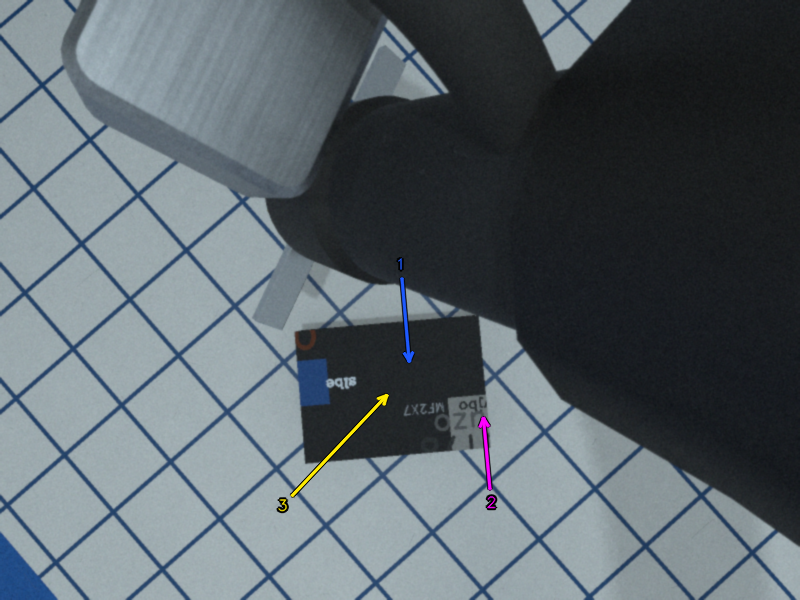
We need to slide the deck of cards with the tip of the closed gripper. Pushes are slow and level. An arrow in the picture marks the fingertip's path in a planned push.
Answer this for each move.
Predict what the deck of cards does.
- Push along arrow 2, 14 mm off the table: It slides, and turns counterclockwise by about 15° (seen from above).
